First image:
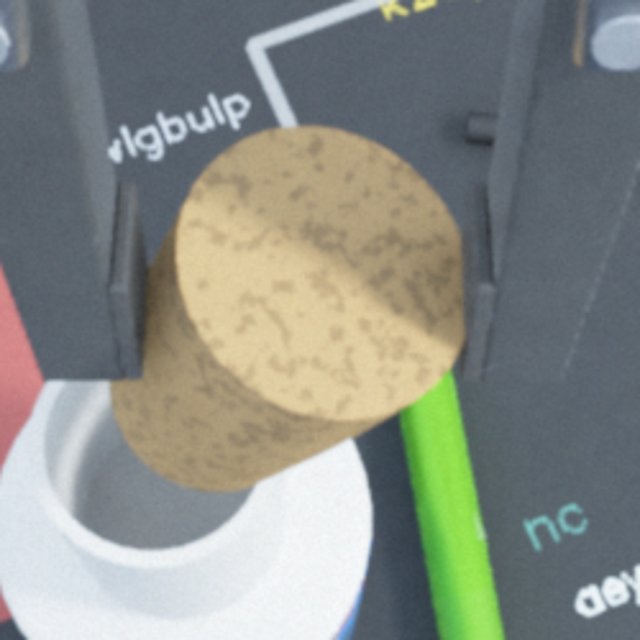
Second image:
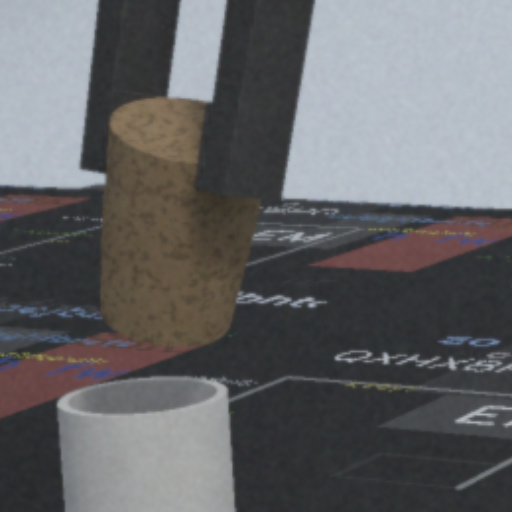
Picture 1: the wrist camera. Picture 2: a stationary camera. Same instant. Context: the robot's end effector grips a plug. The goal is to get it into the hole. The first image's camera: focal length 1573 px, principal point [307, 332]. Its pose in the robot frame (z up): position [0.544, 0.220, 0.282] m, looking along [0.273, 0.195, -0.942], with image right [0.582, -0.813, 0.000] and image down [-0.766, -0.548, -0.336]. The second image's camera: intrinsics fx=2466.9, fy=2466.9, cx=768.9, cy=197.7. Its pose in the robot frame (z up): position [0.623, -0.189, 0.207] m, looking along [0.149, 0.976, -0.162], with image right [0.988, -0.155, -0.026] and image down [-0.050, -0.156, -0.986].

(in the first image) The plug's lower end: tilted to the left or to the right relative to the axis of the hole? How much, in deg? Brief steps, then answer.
Lower end at [212, 389]
30 mm back along its center line: [303, 295]
If it were straight, that would be at [193, 291]
The difference has a component of 105.9 px to the right
At about 10.81 px/mm, that's 105.9 / 10.81 = 9.8 mm
Its back end leans asin(9.8 / 30) = 19° that way, so its lower end points to the left
Answer: 19° left
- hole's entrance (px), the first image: [155, 440]
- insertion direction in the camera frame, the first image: [0.00, 0.34, 0.94]
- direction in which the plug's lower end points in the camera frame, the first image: [-0.34, 0.33, 0.88]
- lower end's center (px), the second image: [165, 315]
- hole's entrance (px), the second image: [143, 396]
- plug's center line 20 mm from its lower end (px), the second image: [179, 216]
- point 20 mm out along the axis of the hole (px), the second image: [135, 289]
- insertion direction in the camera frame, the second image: [0.03, 0.99, 0.16]
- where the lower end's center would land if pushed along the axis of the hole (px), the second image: [171, 401]
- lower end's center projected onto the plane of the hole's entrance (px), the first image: [219, 429]
